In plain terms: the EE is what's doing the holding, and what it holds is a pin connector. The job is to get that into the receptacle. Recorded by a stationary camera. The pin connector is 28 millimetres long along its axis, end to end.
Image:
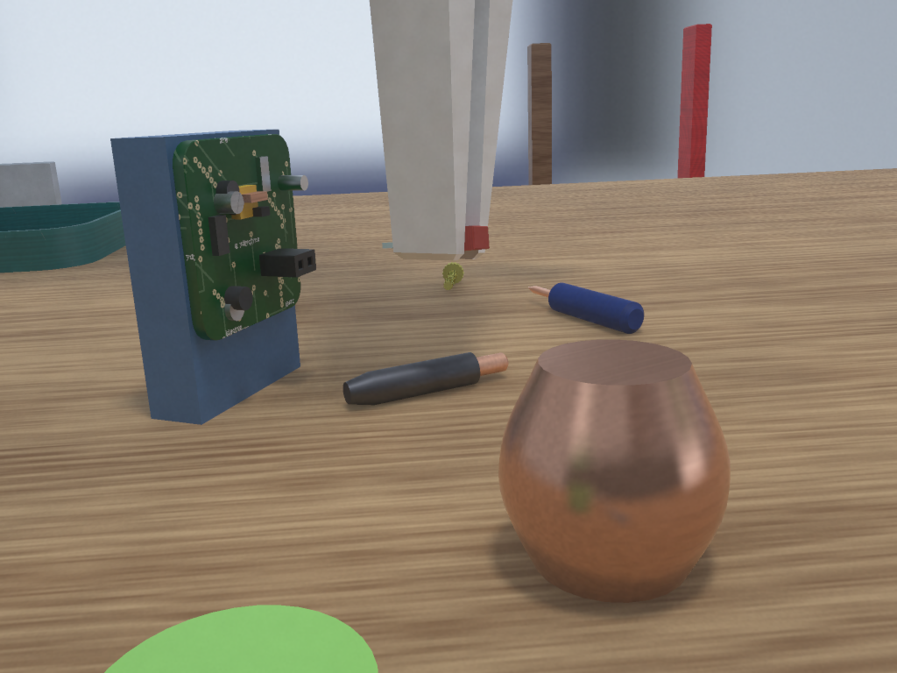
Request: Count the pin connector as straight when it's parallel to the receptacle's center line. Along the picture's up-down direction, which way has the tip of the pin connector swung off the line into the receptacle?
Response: Downward
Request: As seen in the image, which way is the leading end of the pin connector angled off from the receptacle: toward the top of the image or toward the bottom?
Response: bottom
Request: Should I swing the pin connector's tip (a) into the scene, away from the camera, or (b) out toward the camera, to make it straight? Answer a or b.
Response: b
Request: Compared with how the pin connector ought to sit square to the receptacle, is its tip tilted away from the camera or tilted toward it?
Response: Away from the camera
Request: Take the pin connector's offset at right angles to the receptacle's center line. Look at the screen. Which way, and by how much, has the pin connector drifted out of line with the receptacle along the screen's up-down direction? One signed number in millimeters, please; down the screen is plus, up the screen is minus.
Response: -5.5 mm
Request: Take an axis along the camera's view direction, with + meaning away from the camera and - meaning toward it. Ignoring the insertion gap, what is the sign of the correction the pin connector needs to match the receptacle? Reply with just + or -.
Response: -
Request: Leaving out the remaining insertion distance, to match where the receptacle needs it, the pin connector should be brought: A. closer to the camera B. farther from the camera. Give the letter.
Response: A
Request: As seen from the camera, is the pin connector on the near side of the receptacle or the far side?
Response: far
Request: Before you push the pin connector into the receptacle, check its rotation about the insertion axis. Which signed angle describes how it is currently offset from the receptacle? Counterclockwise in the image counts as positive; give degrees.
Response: -9°
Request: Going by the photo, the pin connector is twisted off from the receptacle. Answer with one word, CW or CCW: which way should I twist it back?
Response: CCW
